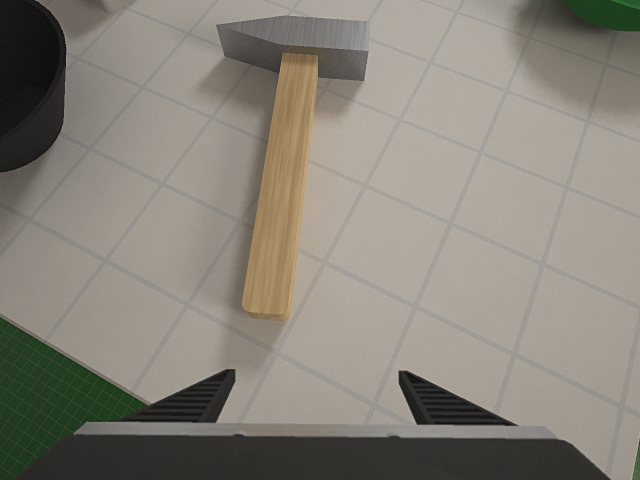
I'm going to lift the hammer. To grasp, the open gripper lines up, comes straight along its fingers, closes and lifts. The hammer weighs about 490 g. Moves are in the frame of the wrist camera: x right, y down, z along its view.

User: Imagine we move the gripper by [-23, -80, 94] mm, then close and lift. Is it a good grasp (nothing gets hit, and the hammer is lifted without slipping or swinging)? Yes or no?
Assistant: No

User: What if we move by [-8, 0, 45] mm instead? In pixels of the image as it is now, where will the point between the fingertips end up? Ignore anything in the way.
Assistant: [301, 344]

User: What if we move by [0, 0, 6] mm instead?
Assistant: [317, 370]
